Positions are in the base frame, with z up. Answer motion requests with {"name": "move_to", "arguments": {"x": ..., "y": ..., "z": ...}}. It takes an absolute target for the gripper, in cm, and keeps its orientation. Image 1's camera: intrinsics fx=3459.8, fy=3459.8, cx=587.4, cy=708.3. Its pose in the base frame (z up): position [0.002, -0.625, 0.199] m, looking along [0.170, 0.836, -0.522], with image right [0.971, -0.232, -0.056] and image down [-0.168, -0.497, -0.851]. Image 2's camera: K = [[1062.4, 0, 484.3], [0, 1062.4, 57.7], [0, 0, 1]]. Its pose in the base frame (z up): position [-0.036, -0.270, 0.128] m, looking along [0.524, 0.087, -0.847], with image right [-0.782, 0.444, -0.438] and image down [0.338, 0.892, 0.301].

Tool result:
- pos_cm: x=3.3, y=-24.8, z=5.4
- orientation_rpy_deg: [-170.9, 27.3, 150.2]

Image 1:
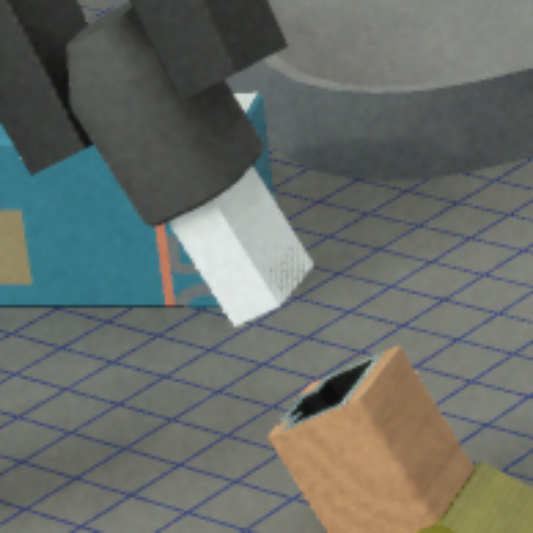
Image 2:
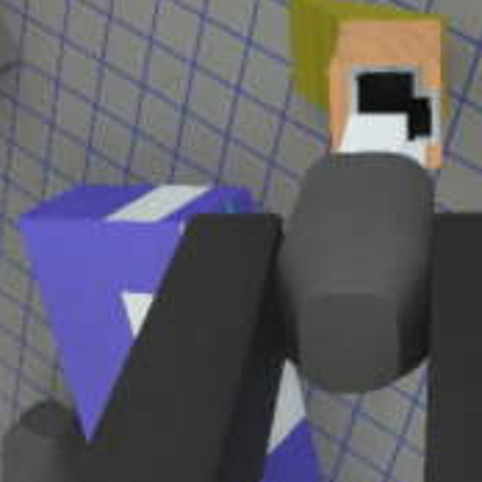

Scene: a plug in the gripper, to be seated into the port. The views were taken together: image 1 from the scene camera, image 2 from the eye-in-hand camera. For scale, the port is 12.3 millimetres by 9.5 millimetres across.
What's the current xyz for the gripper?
x=3.3, y=-24.8, z=5.4
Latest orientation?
[-170.9, 27.3, 150.2]
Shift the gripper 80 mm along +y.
{"name": "move_to", "arguments": {"x": 3.3, "y": -16.8, "z": 5.4}}
